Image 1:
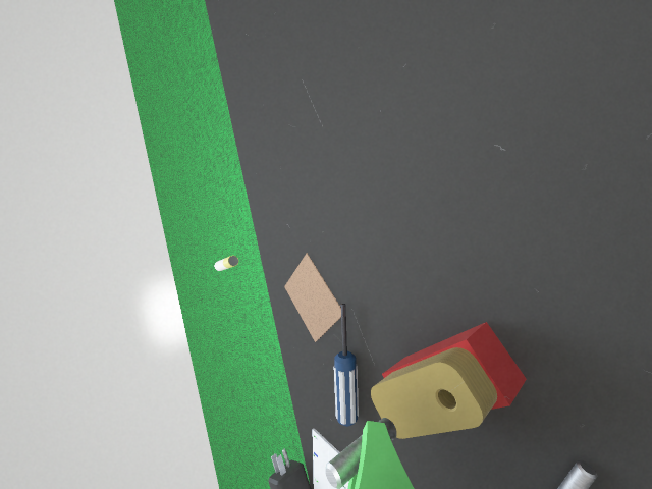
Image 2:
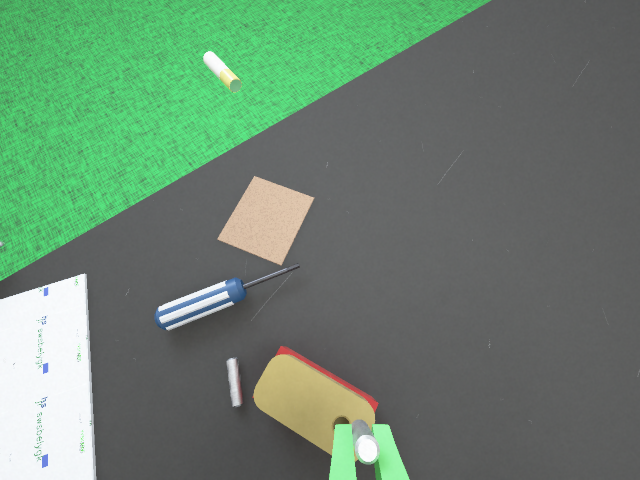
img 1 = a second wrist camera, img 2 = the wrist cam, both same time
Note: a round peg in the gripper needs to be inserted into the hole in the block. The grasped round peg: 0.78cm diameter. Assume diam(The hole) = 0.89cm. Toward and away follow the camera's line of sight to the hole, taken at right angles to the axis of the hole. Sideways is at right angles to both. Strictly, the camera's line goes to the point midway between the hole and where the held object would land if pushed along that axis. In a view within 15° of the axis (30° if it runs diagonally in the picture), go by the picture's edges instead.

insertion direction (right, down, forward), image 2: [0.01, 0.36, 0.93]
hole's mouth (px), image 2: (341, 426)
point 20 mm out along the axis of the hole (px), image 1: (423, 424)
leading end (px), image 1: (390, 426)
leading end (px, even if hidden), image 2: (359, 429)
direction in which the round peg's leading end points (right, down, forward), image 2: [0.02, 0.39, 0.92]
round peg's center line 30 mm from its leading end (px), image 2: (367, 450)
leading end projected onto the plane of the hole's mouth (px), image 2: (352, 411)
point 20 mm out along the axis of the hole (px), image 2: (343, 437)

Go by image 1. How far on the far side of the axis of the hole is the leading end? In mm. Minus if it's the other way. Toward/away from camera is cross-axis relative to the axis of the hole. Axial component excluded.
-5

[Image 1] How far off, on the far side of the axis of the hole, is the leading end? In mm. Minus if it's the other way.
-5
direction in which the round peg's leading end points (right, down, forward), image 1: [0.75, -0.15, 0.64]

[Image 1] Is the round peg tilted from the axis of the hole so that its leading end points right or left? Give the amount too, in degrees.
right, 2°

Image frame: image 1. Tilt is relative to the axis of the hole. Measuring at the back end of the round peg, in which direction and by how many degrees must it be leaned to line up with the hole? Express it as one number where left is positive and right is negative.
-2°
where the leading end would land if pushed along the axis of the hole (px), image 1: (438, 381)
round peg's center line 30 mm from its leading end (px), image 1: (331, 477)
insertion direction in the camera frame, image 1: [0.73, -0.16, 0.67]
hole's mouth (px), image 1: (446, 400)

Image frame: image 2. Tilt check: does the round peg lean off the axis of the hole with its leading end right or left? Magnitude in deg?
right, 1°

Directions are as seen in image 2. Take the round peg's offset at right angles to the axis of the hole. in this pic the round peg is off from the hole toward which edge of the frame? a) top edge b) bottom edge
a

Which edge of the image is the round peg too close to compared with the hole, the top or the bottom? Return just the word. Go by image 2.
top
